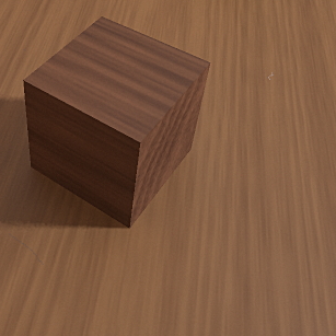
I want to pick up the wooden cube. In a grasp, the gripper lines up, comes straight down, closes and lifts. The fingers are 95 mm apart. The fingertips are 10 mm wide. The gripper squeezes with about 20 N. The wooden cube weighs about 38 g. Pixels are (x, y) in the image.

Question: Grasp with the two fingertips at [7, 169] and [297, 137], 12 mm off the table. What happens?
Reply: It slips out as the fingers close.
